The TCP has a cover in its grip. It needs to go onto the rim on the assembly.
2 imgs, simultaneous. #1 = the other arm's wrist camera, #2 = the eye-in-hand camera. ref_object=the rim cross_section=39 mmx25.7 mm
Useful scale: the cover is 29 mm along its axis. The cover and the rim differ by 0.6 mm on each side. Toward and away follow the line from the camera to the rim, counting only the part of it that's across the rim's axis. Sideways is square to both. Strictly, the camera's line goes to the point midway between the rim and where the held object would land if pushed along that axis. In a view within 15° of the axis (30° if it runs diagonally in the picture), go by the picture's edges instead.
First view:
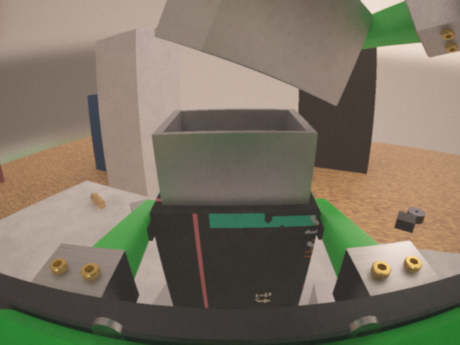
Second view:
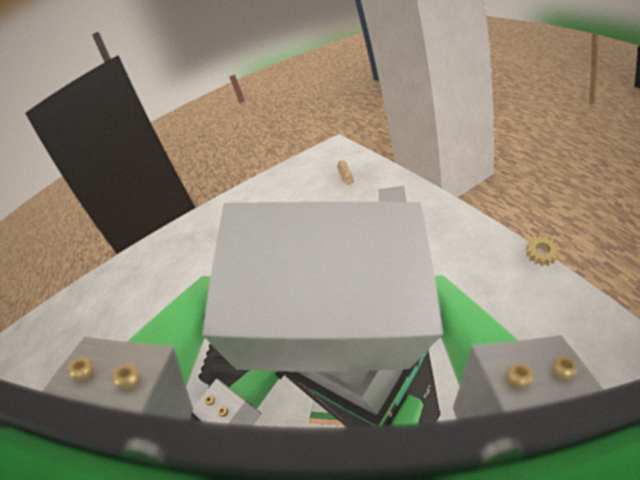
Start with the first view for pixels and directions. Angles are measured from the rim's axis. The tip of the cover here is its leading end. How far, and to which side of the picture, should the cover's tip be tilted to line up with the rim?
21° to the right

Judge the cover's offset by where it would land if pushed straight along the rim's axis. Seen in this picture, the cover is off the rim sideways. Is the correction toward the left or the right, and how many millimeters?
Toward the left, 3.7 mm

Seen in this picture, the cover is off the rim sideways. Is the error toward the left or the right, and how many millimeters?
Toward the right, 3.7 mm

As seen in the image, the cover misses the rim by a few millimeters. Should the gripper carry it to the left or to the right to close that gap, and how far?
To the left, 3.7 mm

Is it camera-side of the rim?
Yes.

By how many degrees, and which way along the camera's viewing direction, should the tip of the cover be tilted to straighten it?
2° away from the camera

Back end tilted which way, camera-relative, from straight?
Away from the camera.

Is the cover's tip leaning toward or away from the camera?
It's leaning toward the camera.
